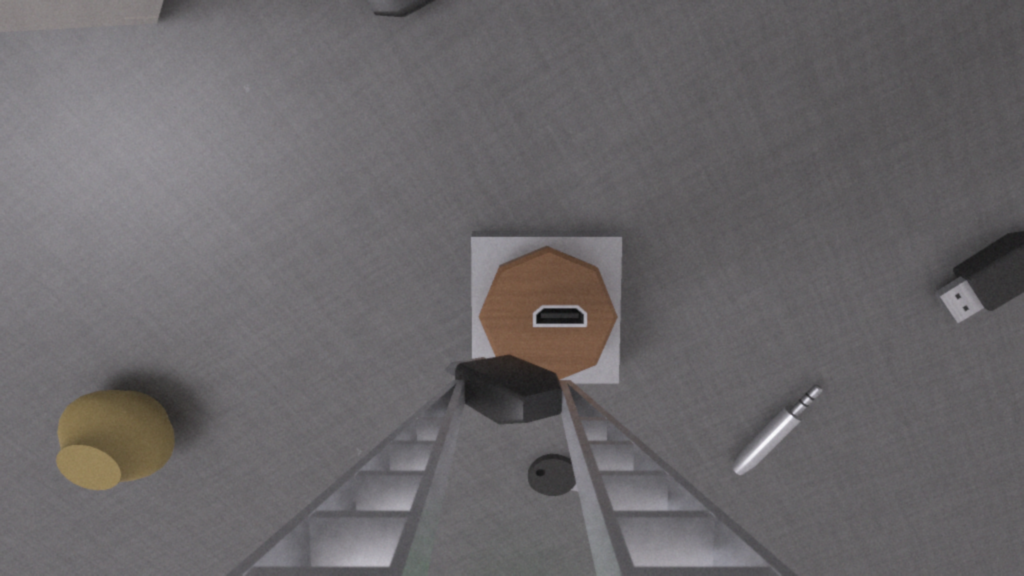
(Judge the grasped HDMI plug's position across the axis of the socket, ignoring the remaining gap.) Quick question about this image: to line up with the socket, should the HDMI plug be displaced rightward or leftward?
It should be displaced rightward.
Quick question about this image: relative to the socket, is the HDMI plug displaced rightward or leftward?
It's displaced leftward.
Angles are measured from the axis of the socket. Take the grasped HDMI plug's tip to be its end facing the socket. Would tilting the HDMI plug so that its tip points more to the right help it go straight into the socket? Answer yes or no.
yes
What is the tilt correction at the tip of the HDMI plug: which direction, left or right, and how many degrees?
Right, 34°
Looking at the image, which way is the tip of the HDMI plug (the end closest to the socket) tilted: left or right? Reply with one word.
left
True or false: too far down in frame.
True
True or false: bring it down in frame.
False
